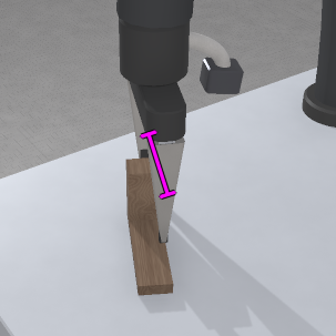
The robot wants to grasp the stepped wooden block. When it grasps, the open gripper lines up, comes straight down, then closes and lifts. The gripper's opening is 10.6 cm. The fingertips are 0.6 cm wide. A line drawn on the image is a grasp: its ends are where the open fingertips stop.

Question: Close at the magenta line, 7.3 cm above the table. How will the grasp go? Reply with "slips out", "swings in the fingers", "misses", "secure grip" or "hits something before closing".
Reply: misses
